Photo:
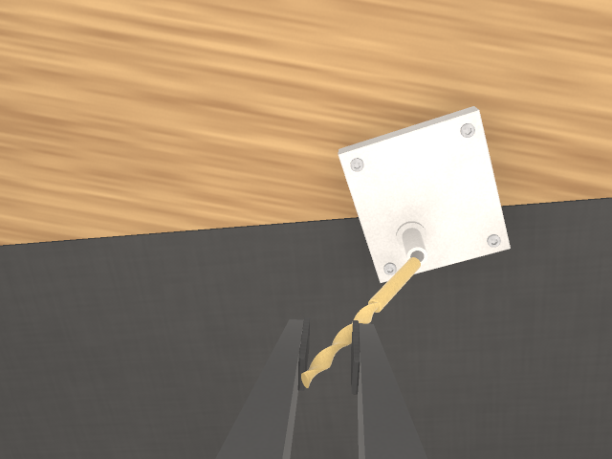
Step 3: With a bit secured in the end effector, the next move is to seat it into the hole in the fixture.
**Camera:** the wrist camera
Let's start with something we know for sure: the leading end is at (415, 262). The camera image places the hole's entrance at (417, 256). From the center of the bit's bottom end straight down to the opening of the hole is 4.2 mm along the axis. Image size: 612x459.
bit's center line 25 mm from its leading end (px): (382, 297)
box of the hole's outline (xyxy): [410, 250, 424, 262]
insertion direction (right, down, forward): [0.07, -0.38, 0.92]
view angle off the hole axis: 26 degrees
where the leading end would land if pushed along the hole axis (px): (413, 257)
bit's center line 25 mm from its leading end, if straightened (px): (424, 299)

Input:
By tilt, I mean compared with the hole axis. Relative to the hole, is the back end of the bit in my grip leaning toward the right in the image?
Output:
No
